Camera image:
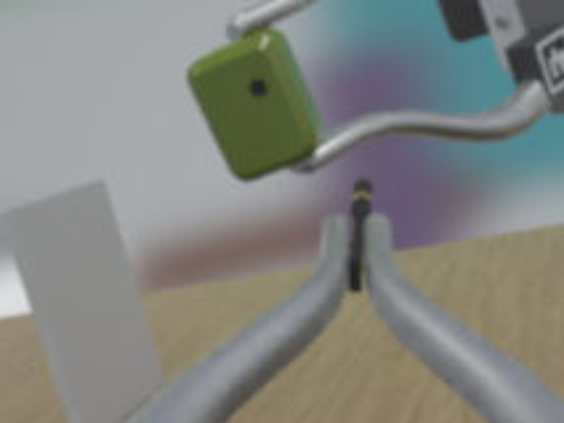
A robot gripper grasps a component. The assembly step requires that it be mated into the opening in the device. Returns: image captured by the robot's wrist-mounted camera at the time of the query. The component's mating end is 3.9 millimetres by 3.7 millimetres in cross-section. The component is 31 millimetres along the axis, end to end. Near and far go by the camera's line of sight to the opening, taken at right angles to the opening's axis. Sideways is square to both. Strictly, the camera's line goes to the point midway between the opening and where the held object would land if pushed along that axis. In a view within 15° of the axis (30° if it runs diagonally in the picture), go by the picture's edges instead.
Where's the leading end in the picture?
(363, 185)
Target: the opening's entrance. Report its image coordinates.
(258, 88)
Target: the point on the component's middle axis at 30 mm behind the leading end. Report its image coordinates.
(355, 275)
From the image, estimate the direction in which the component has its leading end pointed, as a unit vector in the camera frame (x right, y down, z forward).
[0.06, -0.58, 0.81]
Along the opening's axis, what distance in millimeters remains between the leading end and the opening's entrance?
Can't tell exactly when looking along the axis: about 0 to 7 mm. A side view would help.
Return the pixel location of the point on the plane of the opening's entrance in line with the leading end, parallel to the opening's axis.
(363, 181)
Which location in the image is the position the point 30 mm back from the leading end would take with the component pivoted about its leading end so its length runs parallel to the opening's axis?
(357, 239)
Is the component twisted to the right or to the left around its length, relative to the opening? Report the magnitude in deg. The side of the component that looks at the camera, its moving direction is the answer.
Can't tell exactly from this view: probably between 6° left and 28° right. I'd look again from closer, or from another side.
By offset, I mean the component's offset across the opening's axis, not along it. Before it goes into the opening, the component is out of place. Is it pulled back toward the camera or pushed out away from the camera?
Pushed out
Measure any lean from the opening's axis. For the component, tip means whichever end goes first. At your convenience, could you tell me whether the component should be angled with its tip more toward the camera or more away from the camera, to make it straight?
Away
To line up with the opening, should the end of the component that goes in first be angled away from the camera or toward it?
away
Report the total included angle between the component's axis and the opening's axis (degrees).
14°
